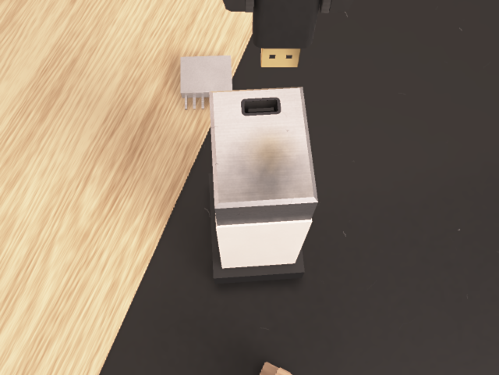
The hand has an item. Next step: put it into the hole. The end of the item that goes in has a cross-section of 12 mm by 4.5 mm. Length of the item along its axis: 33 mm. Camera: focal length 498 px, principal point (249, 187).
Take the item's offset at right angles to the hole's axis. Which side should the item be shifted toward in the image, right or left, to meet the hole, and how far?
Left, 5 mm

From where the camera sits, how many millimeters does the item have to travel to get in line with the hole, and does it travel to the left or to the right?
5 mm, to the left

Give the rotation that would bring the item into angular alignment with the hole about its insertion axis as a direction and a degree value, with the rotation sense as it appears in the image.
anticlockwise 4 deg

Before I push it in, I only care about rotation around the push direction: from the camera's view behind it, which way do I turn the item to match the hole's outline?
Counterclockwise
